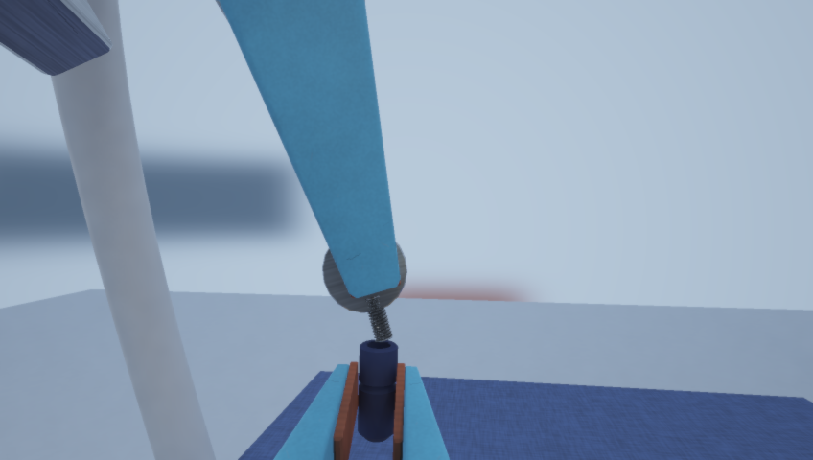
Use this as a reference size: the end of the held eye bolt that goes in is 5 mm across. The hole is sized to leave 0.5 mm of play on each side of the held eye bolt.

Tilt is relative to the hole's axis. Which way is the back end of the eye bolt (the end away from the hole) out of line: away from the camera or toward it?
Away from the camera
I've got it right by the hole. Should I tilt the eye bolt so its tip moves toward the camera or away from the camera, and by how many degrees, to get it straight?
Tip away from the camera, 5°
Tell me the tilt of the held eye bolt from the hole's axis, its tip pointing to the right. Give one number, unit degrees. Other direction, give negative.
17
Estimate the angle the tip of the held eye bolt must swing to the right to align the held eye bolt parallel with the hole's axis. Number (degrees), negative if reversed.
-17
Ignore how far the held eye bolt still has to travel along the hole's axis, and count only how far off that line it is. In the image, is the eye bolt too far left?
No
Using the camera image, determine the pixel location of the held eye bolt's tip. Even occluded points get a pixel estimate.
x=384, y=339
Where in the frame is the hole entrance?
x=378, y=344
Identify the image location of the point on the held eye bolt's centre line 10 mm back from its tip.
x=373, y=301
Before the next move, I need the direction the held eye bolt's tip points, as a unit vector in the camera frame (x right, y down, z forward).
[0.27, 0.96, -0.03]
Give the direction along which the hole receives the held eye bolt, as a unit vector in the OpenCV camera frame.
[-0.03, 1.00, 0.04]
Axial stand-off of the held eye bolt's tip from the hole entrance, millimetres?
1 mm
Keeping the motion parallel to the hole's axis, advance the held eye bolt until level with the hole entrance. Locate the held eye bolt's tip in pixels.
x=384, y=344
